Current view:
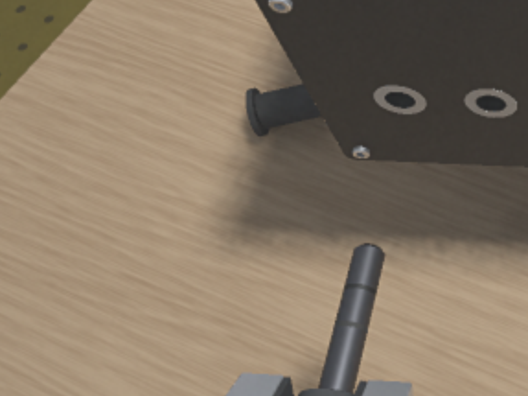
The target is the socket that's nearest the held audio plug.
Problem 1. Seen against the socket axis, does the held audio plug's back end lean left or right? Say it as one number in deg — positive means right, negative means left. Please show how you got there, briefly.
Tip at (370, 248)
20 mm back along its center line: (346, 345)
If it were straight, that would be at (348, 348)
The difference has a component of 2.3 px left
At about 5.47 px/mm, that's 2.3 / 5.47 = 0.4 mm
Its back end leans asin(0.4 / 20) = 1° that way, so its tip points right
Answer: -1
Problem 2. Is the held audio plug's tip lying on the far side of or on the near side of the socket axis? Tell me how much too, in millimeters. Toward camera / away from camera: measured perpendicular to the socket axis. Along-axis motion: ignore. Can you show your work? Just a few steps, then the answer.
Tip at (370, 248), socket at (400, 100)
Gap along the axis ≈ 34.0 mm
Pushed straight in, it lands at (401, 105)
Its miss has a component of 5.2 px to the far side
Scale that way ≈ 2.29 px/mm
Offset = 5.2 / 2.29 = 2.3 mm
Answer: 2.3 mm to the far side
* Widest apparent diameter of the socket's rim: 32 px
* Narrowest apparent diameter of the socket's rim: 16 px
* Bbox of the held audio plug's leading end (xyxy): [359, 243, 381, 253]
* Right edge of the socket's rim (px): (415, 103)
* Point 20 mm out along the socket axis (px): (382, 181)
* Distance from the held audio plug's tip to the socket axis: 2.4 mm
